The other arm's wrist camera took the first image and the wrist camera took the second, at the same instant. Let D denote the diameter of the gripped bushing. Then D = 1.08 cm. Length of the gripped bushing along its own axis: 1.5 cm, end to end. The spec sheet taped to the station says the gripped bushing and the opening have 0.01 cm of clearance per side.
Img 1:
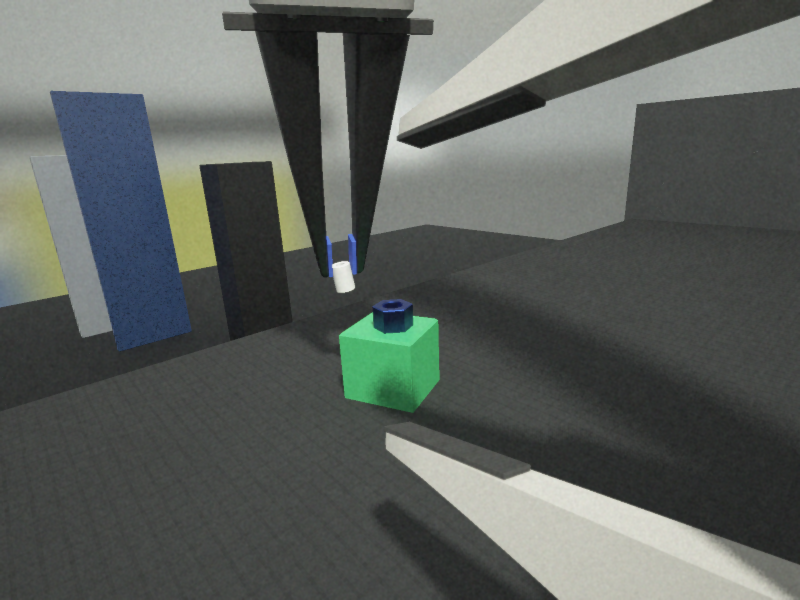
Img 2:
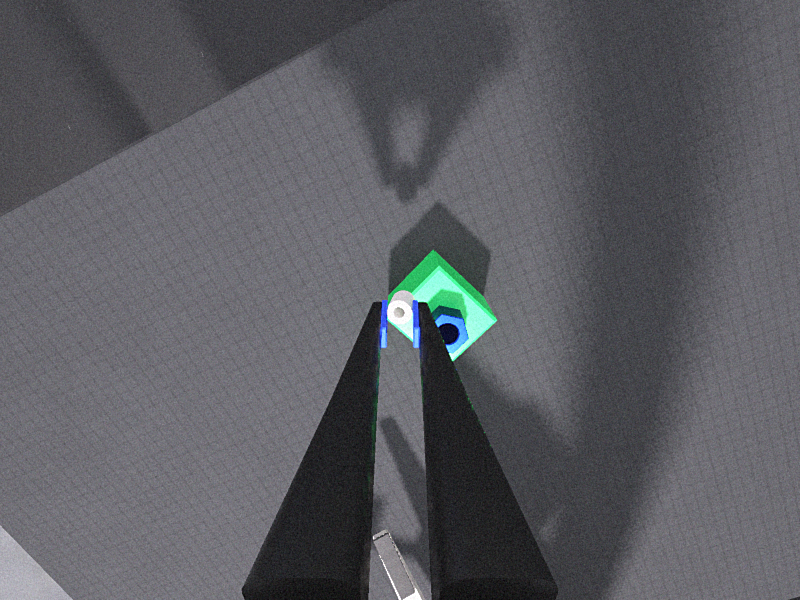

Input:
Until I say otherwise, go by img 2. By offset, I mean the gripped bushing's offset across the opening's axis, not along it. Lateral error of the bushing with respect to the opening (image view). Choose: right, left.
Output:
Left
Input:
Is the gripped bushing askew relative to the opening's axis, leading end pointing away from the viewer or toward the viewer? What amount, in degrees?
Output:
away, 2 degrees
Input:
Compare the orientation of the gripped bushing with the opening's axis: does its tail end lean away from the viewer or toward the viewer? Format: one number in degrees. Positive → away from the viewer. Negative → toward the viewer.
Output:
-2
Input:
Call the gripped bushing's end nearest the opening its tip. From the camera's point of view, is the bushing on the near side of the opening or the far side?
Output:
The near side.
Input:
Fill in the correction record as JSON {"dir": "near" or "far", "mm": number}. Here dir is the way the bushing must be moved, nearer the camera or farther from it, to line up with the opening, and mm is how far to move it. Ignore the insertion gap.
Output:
{"dir": "far", "mm": 23}
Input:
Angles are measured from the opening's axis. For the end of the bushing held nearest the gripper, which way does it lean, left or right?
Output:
left
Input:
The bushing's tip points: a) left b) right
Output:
b
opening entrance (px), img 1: [392, 304]
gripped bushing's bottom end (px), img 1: [345, 289]
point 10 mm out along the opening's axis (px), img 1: [391, 287]
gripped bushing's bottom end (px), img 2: [403, 301]
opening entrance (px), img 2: [447, 334]
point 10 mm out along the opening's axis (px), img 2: [449, 342]
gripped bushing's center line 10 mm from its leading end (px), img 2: [400, 308]
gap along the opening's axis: 7 mm
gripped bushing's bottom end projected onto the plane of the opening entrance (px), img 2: [403, 297]
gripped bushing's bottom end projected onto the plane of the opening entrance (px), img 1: [346, 300]
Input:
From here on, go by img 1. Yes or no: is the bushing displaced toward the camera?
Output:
No
